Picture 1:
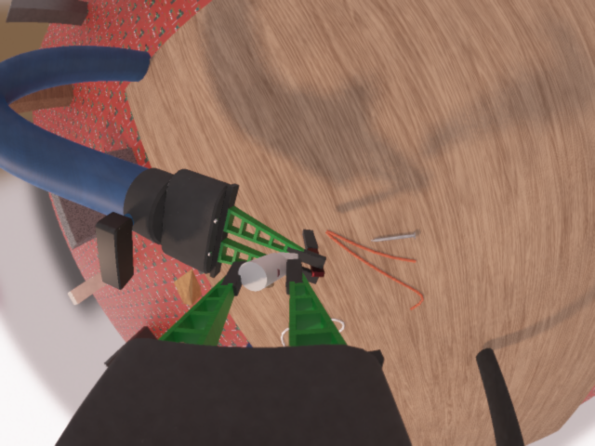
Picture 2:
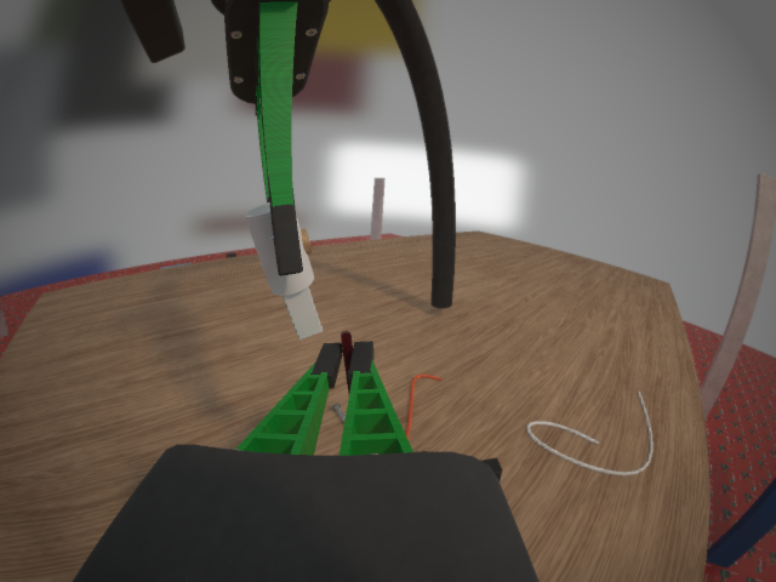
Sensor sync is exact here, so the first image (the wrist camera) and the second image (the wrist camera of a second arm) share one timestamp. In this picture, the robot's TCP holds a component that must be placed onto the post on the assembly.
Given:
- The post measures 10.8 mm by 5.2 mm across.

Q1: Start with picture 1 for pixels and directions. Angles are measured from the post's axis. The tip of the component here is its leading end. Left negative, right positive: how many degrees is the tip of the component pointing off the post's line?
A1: 23°
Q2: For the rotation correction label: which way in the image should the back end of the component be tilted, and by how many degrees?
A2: Right, 23°
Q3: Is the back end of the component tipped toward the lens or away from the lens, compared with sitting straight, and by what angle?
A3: Toward the lens, 17°
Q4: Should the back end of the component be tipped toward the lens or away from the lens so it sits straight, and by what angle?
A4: Away from the lens, 17°
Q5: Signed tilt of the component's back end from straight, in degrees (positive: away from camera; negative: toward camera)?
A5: -17°
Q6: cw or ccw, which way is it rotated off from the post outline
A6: ccw
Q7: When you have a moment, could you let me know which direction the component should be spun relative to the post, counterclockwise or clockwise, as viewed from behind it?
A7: Clockwise
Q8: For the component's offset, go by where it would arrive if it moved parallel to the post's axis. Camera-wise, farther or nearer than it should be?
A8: Nearer
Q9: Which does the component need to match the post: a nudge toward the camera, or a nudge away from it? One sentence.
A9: It needs a nudge away from the camera.
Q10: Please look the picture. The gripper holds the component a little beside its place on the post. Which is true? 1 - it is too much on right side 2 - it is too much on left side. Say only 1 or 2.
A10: 2
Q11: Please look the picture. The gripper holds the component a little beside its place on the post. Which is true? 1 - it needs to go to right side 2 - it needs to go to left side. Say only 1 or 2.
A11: 1
